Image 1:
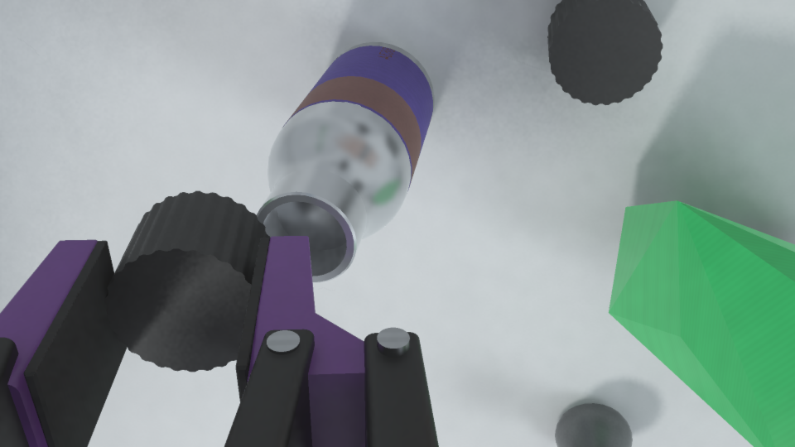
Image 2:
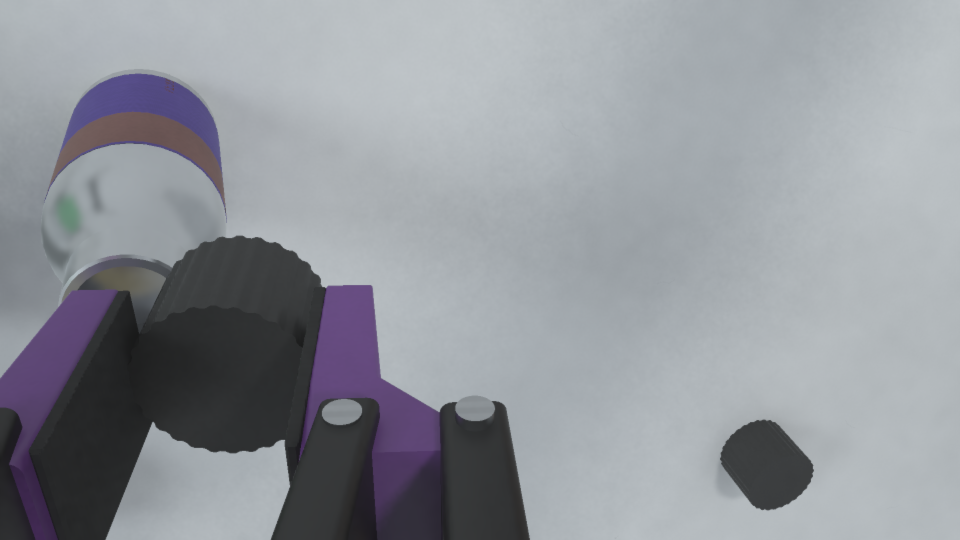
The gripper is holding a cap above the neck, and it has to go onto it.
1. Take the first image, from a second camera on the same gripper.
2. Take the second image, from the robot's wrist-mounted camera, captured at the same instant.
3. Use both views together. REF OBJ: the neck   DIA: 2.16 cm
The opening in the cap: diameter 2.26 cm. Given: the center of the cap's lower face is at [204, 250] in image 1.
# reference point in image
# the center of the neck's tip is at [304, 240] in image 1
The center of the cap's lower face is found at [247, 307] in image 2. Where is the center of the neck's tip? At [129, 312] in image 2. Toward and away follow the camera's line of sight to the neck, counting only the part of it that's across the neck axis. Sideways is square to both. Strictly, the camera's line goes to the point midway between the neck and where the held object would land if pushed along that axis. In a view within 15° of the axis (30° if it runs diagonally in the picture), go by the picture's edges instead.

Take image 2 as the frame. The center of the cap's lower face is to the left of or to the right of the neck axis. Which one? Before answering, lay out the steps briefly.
Leading end at [247, 307], neck at [129, 312]
Gap along the axis ≈ 5.6 mm
Pushed straight on, it lands at [245, 290]
Its miss has a component of 116.5 px to the right
Scale that way ≈ 6.23 px/mm
Offset = 116.5 / 6.23 = 18.7 mm
Final answer: Right

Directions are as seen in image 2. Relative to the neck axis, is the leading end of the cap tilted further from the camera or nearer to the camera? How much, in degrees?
2° nearer

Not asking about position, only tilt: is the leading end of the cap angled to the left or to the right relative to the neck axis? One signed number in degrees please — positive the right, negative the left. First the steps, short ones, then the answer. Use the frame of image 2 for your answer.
Leading end at [247, 307]
20 mm back along its center line: [224, 381]
If it were straight, that would be at [255, 378]
The difference has a component of 31.2 px to the left
At about 7.06 px/mm, that's 31.2 / 7.06 = 4.4 mm
Its rear end leans asin(4.4 / 20) = 13° that way, so its leading end points to the right
Final answer: 13

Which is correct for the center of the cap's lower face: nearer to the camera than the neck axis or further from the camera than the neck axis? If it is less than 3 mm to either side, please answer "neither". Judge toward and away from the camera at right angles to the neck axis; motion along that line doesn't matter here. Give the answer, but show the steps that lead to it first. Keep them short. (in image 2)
Image 2: leading end at [247, 307], neck at [129, 312]
Image 1: leading end at [204, 250], neck at [304, 240]
Let g be the gap along the axis, d the offset away from image 2's camera, and s the offset to the right in image 2
s ≈ 18.7 mm
In image 2 it looks -2.2 mm out along the axis: 0.53 g + 0.84 d - 0.1 s = -2.2
In image 1 it looks 10.9 mm out along the axis: 0.59 g - 0.77 d + 0.25 s = 10.9
Solving: g = 5.5 mm, d = -3.9 mm
Final answer: Nearer
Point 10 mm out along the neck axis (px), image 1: [289, 267]
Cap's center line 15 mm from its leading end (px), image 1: [190, 295]
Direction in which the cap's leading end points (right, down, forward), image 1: [-0.06, -0.51, 0.86]
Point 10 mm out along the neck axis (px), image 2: [125, 346]
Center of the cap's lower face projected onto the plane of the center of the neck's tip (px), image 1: [215, 236]
